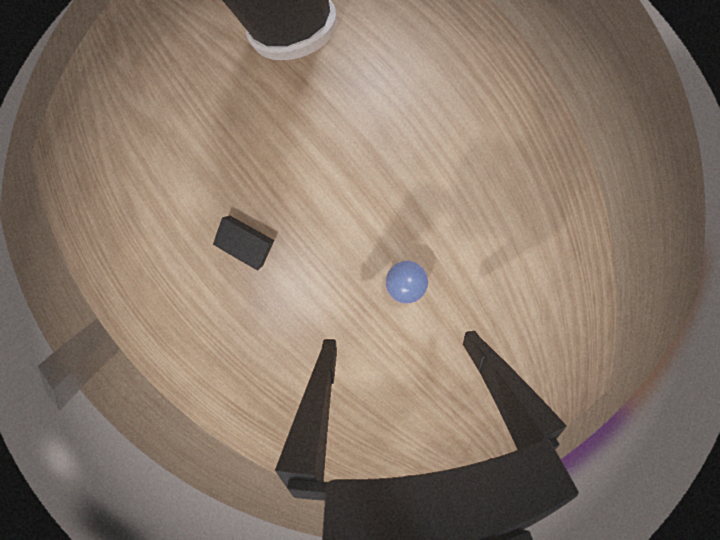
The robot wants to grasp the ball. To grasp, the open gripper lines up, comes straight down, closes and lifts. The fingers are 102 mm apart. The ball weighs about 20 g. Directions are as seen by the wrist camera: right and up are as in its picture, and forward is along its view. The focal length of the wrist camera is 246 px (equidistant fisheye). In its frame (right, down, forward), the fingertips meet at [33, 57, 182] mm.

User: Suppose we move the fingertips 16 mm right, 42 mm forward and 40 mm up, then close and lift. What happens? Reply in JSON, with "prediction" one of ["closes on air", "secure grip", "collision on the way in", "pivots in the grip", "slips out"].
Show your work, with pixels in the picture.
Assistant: Open fingertips: [357, 289] and [462, 285]
Their height above the table: 23 mm
Way in: clear.
The fingers overlap it by 17 mm from their tips.
Width at the pads: 38 mm
Once gripped, the pads press on it about 10° from head-on.
Weight: about 20 g
Center of mass: [406, 282], 5 mm horizontally from the middle of where it's gripped
The pads can hold that.
Answer: {"prediction": "secure grip"}
